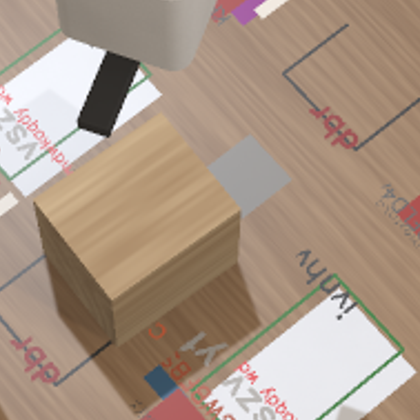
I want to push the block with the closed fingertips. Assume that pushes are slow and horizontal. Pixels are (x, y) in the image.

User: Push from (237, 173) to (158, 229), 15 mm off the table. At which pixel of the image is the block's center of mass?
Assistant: (138, 231)

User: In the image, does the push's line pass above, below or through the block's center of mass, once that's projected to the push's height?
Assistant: Through it

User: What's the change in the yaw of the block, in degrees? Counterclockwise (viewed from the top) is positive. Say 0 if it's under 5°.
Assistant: 0
